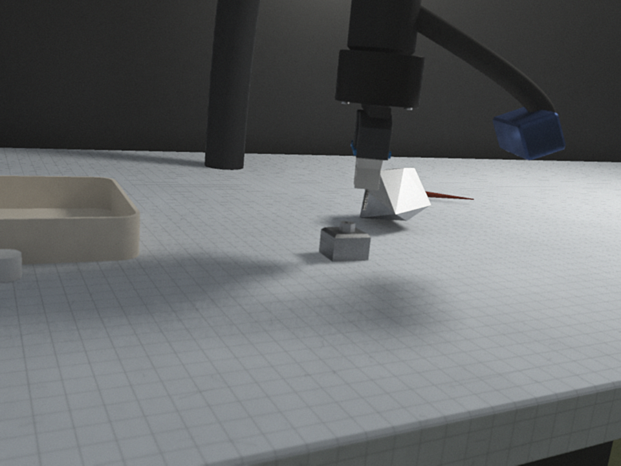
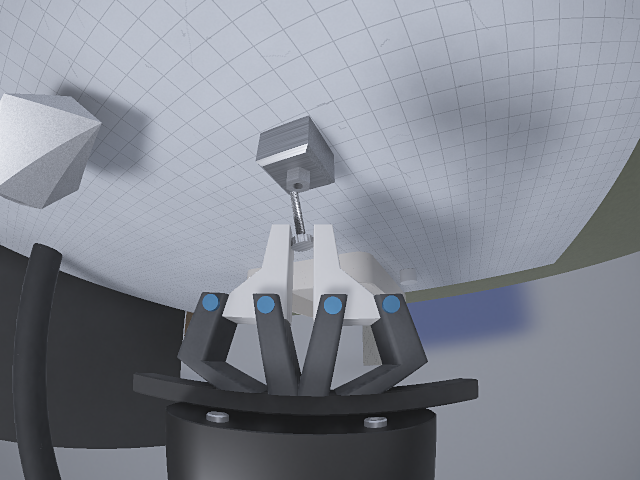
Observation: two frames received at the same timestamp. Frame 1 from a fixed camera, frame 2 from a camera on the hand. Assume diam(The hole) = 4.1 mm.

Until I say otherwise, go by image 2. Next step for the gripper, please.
Tilt the held part's tail end 10° left and 5° farther from the camera, pivoting on its tip. Shift the held part 1.2 mm right and 9.4 mm farther from the camera. Then guide it straight in.
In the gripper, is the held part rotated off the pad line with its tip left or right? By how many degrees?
10° left
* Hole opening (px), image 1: x=347, y=222
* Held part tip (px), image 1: x=363, y=209
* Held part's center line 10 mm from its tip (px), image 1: x=366, y=195
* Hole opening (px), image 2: x=297, y=186
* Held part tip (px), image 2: x=294, y=193
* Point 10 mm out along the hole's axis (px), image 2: x=296, y=208
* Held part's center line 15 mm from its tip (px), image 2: x=300, y=231
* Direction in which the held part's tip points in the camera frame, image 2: [-0.18, -0.87, 0.46]
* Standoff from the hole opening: 9.7 mm
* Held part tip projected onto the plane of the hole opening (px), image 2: x=295, y=171
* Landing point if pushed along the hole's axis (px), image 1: x=362, y=223
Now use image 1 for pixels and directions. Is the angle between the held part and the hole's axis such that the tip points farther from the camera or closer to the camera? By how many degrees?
10° farther
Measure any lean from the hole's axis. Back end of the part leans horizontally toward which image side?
Right
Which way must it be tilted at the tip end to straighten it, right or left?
right
